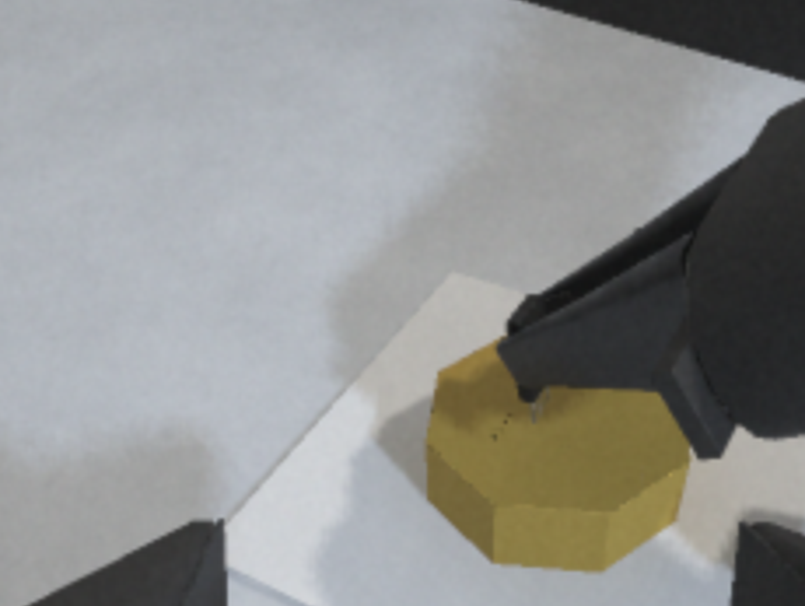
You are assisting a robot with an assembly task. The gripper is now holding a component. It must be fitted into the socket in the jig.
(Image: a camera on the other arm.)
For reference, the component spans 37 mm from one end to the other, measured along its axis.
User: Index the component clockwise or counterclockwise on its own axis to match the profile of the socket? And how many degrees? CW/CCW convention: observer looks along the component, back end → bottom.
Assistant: Hard to tell from this view: probably between 16° clockwise and 15° counterclockwise. A closer look or another angle would help.
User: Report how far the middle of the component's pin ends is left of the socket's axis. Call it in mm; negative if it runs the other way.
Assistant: -11.5
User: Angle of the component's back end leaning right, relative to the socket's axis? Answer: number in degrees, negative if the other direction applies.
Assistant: -11
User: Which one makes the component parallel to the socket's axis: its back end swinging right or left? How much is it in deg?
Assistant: right, 11°
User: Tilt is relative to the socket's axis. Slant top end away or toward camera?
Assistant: toward
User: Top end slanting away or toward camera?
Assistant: away
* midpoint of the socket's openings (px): [502, 425]
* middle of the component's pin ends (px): [541, 411]
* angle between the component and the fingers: 66°
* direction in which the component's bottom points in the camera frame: [0.24, 0.74, 0.63]
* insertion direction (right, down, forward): [0.06, 0.68, 0.73]
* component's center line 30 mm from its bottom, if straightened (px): [547, 333]
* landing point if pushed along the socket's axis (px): [540, 426]
